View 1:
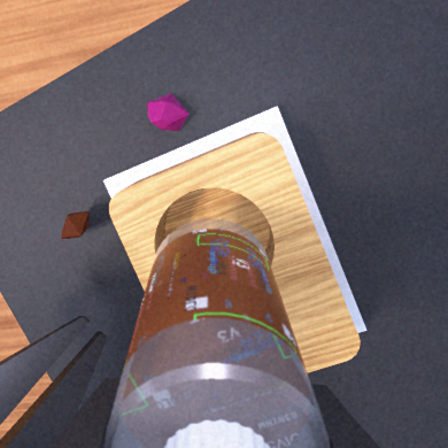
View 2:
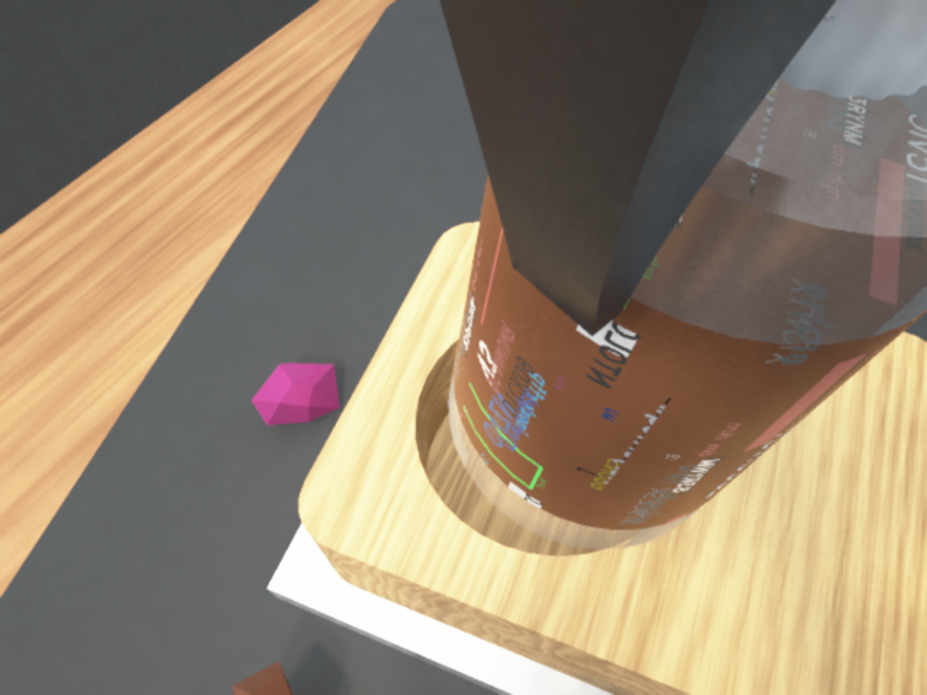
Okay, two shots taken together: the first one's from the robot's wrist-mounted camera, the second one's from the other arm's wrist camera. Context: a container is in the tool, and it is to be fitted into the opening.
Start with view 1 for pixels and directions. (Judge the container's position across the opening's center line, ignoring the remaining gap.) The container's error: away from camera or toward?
Away from the camera.
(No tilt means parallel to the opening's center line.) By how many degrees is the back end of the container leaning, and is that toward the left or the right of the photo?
6°, toward the right.
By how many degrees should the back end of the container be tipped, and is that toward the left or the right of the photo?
6°, toward the left.
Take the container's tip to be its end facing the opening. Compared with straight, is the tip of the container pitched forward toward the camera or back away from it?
The tip is pitched forward toward the camera.
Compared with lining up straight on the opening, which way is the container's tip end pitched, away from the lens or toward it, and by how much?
Toward the lens, 6°
